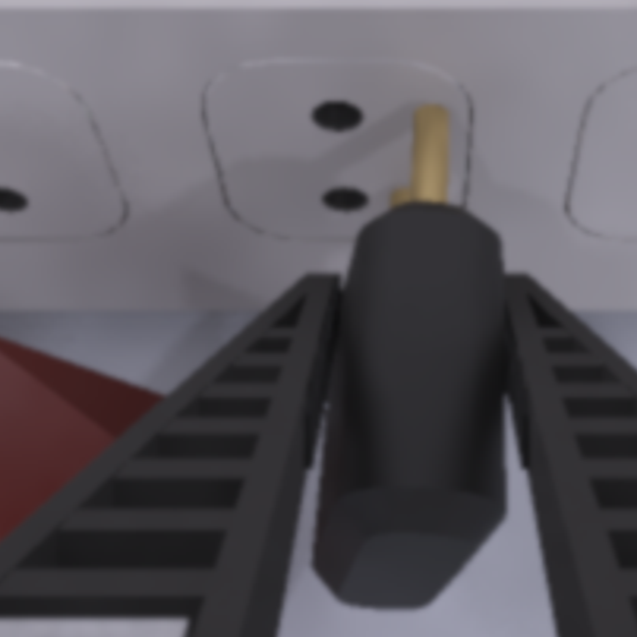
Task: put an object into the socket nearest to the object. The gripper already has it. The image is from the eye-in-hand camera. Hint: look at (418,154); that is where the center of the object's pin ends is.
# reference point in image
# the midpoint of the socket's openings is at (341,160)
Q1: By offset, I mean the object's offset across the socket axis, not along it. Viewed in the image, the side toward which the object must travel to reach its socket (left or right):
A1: Left
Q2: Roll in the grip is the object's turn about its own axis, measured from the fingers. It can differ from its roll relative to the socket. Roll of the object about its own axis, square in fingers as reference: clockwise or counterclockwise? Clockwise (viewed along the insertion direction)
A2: clockwise
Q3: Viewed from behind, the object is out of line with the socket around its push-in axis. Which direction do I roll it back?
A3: Counterclockwise
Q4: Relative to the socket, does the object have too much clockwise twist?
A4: Yes.
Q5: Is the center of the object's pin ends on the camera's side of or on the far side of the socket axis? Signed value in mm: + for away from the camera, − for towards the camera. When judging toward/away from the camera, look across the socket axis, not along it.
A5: -3
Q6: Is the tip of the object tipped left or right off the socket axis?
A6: right
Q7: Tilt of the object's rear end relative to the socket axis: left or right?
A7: left
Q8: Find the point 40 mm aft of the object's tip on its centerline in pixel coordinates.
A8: (403,480)
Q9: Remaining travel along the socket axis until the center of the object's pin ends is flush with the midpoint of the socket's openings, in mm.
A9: 1 mm
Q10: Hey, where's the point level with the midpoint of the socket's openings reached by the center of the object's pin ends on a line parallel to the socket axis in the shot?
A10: (418,147)
